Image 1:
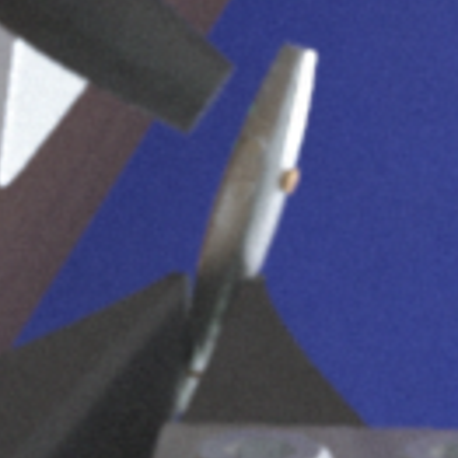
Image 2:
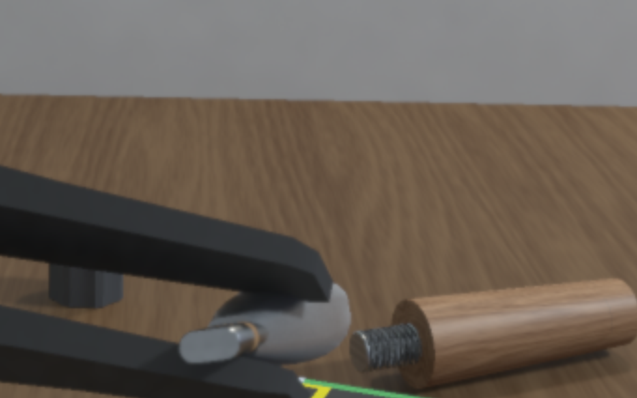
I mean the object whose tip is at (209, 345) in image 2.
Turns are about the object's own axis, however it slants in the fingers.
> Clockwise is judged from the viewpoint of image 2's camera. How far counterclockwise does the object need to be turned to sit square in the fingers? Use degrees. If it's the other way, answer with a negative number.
-17
